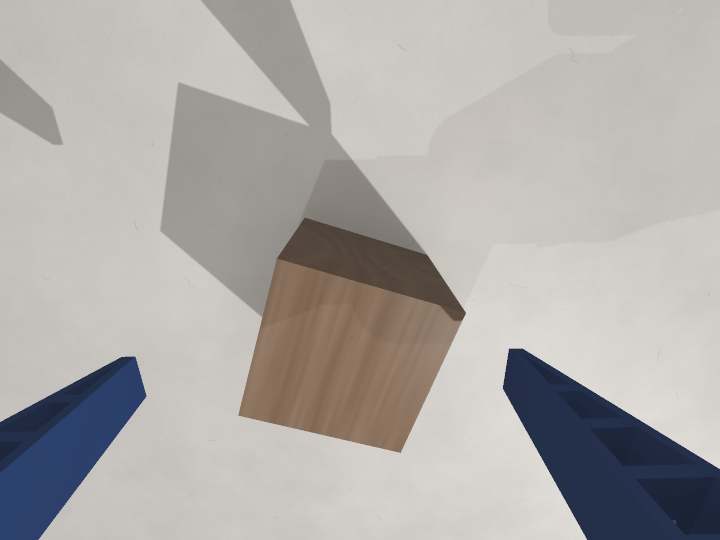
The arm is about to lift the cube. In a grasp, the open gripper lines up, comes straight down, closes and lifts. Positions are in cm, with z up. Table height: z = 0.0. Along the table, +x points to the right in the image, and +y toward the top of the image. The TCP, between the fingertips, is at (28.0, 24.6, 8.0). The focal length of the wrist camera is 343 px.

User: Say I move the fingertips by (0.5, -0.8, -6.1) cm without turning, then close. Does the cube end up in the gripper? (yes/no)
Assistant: yes
